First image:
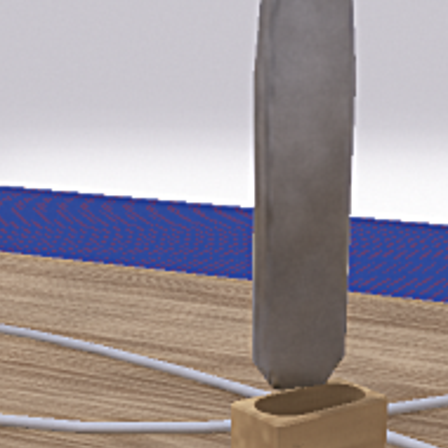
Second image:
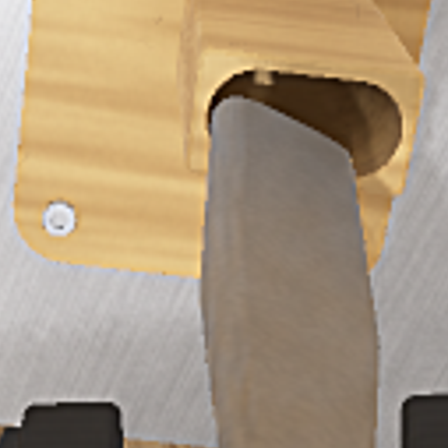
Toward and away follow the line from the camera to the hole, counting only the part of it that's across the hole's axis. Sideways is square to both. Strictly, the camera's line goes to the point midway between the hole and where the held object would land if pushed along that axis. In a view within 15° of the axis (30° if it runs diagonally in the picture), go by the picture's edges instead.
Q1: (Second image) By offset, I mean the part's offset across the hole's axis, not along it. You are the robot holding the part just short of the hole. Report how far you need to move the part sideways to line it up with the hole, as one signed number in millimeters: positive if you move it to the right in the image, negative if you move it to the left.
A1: +2.1 mm

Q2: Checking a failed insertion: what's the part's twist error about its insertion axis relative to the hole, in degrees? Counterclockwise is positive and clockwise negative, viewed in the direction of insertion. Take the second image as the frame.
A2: -19°

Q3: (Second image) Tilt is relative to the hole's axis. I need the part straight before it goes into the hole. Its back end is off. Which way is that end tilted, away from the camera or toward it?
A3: Away from the camera.

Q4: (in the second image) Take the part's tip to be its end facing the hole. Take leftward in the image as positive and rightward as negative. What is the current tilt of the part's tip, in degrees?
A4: -5°

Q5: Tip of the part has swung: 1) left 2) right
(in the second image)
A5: 2

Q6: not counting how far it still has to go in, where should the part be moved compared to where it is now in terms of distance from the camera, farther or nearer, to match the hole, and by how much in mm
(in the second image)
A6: farther, 1.0 mm

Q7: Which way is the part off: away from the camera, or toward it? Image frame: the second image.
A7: toward
